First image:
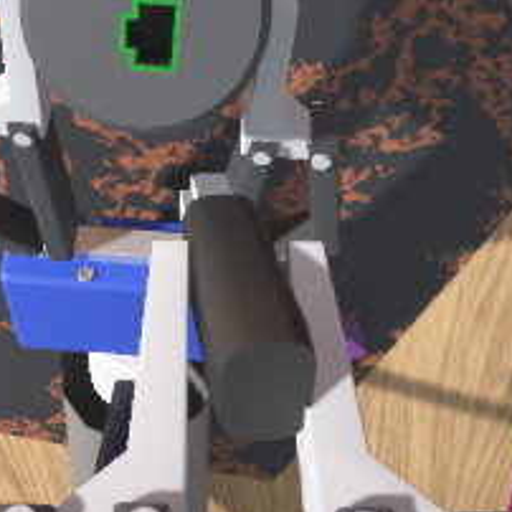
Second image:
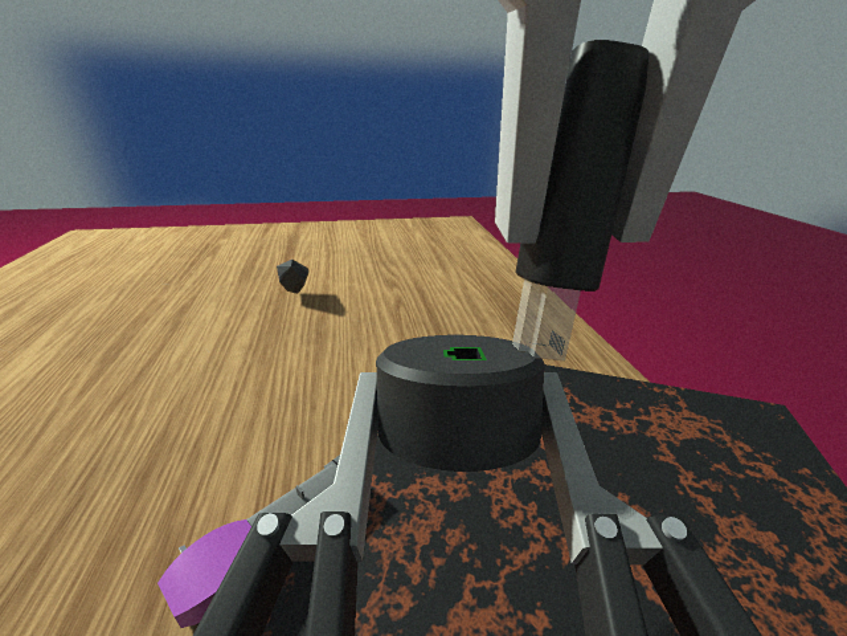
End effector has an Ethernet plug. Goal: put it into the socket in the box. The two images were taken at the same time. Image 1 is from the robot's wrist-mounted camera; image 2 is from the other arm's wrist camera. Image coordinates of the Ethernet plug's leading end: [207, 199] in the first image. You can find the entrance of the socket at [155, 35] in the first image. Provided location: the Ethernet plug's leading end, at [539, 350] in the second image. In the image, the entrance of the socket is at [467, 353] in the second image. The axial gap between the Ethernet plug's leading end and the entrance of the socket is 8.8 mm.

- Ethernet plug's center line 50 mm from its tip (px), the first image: [259, 364]
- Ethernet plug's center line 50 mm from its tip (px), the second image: [592, 97]
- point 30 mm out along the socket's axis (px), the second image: [468, 250]
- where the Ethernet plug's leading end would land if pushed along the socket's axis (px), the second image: [538, 389]
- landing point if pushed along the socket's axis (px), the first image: [206, 182]
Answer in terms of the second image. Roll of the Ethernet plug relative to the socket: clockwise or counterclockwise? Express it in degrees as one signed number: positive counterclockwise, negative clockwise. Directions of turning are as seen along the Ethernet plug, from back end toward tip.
3.9
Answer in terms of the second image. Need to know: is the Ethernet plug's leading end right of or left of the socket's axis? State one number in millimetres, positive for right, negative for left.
18
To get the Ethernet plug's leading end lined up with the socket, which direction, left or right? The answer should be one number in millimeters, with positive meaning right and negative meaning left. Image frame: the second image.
-18
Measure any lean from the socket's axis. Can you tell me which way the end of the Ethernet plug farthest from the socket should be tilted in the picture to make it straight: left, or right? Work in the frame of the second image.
Left
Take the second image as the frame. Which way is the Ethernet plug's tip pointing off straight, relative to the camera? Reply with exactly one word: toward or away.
away
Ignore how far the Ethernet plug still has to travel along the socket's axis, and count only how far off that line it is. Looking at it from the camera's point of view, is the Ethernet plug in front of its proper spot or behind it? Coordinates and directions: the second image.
front
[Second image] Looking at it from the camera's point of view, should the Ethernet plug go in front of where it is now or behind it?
behind
